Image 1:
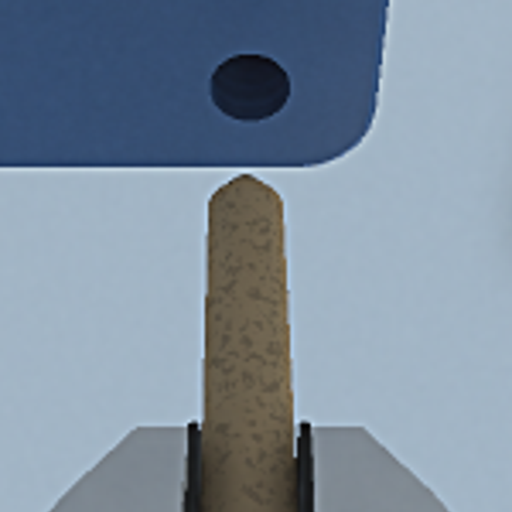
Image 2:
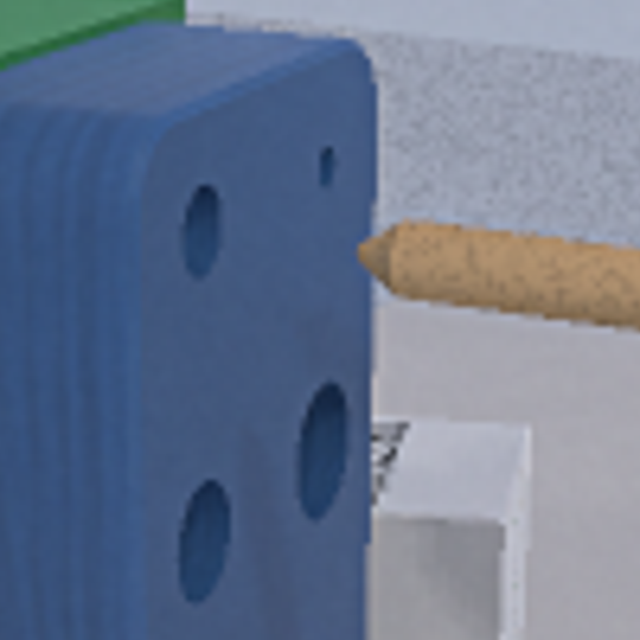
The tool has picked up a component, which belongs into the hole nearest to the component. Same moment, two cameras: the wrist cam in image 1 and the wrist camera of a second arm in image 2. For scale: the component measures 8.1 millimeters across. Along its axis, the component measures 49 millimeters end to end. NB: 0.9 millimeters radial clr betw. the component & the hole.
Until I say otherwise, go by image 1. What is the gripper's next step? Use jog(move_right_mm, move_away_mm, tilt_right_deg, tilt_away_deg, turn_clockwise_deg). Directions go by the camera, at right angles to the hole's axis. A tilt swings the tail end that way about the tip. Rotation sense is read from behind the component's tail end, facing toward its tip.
jog(0.5, 0.5, -1, 1, 0)
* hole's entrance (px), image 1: (249, 88)
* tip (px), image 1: (245, 179)
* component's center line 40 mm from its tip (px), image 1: (249, 492)
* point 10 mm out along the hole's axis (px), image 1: (249, 140)
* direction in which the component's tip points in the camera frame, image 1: [-0.01, -0.74, 0.67]
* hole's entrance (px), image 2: (202, 231)
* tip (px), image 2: (359, 252)
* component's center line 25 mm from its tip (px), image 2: (592, 283)
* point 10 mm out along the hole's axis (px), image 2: (290, 241)
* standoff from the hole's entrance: 17.5 mm
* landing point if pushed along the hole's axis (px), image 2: (204, 235)
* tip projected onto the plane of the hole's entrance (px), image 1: (245, 85)
